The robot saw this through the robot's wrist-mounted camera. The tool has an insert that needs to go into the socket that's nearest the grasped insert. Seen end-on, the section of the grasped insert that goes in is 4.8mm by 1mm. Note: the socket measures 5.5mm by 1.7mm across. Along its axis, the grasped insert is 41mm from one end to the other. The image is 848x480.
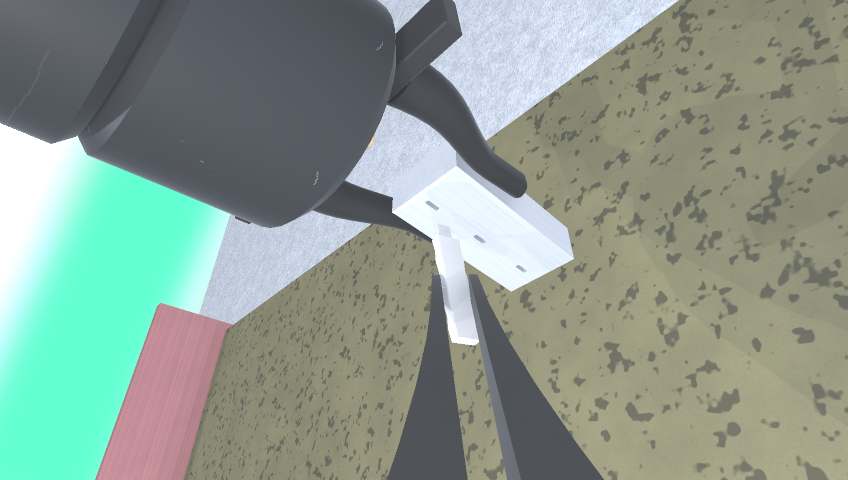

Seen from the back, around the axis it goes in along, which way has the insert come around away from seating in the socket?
Counterclockwise

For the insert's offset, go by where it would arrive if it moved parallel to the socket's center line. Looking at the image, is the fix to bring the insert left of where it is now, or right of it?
The fix is to bring it left.

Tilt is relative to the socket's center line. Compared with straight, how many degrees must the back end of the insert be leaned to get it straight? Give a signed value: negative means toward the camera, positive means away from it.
-3°

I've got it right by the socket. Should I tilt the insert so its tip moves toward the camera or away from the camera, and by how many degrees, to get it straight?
Tip away from the camera, 3°

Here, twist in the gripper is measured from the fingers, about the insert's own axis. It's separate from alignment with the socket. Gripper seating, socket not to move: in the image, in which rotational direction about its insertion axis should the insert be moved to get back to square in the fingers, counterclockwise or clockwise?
Counterclockwise

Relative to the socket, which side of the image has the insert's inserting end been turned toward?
Left

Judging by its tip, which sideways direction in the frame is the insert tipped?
Left

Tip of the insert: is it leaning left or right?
Left.
